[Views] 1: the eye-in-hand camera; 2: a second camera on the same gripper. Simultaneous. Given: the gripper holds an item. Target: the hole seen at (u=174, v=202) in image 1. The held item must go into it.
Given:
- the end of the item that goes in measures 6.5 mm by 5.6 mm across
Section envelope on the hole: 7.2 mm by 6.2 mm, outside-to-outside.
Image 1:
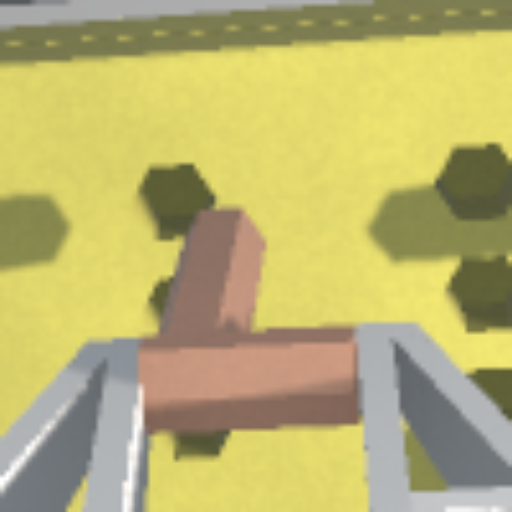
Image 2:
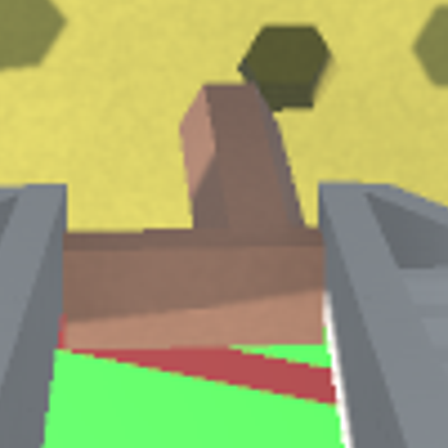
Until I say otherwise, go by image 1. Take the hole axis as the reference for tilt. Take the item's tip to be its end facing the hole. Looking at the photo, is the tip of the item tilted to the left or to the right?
To the right.
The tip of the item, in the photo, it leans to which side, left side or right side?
right
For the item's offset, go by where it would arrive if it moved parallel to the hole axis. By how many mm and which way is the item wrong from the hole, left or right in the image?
4.3 mm right
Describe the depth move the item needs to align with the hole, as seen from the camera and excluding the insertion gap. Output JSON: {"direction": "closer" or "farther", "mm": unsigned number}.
{"direction": "farther", "mm": 1.0}
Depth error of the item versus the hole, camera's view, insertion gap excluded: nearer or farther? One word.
nearer
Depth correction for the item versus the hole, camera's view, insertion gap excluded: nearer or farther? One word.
farther
